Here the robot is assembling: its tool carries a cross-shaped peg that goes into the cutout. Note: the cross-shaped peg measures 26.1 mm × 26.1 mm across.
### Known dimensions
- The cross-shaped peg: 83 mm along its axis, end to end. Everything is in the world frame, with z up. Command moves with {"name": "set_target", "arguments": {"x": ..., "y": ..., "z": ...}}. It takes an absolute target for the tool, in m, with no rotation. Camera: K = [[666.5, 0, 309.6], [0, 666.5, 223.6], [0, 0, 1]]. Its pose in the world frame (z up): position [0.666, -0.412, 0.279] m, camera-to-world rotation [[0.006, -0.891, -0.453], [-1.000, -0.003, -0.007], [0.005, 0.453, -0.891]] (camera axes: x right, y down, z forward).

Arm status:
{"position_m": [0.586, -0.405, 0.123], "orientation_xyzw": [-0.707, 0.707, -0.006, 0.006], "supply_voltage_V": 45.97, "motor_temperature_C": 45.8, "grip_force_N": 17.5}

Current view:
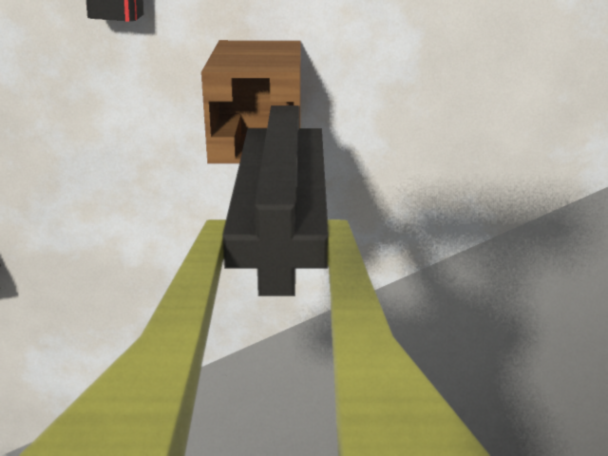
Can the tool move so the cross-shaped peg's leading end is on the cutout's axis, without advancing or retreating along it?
{"name": "set_target", "arguments": {"x": 0.593, "y": -0.393, "z": 0.123}}
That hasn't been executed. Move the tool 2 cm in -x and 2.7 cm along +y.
{"name": "set_target", "arguments": {"x": 0.566, "y": -0.378, "z": 0.123}}
